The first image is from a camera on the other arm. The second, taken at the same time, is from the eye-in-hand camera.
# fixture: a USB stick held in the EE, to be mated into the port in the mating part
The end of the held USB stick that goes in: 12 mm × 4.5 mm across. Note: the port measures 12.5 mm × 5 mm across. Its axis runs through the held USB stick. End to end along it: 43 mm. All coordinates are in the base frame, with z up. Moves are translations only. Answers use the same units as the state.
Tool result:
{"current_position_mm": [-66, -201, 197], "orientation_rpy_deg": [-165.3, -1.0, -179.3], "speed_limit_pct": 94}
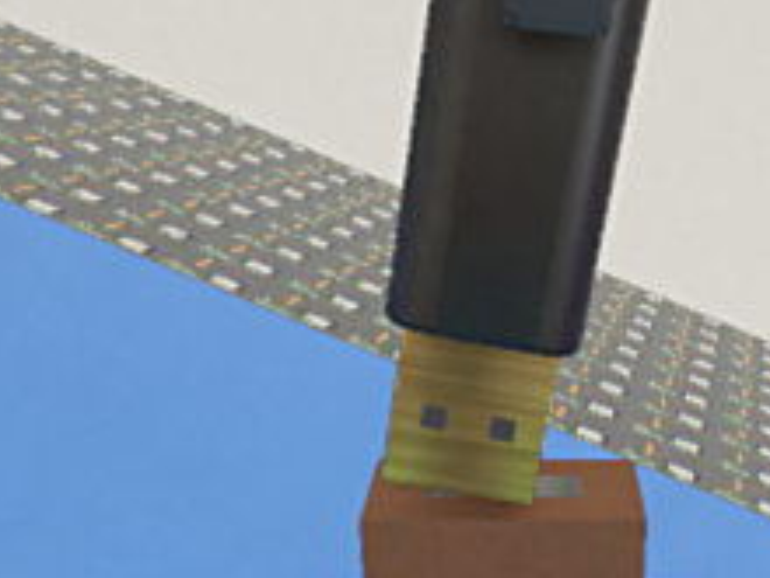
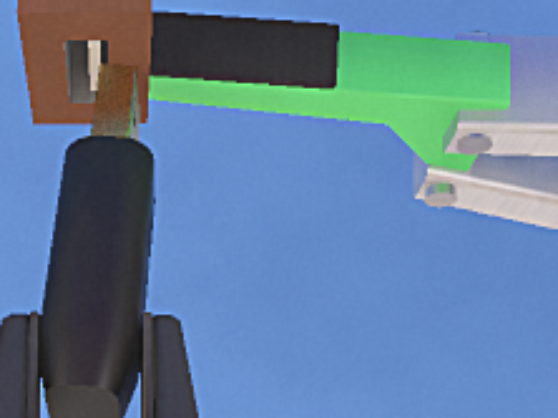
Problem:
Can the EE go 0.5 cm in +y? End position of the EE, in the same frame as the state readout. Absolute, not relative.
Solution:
[-66, -196, 197]
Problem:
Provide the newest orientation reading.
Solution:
[-165.3, -1.0, -179.3]
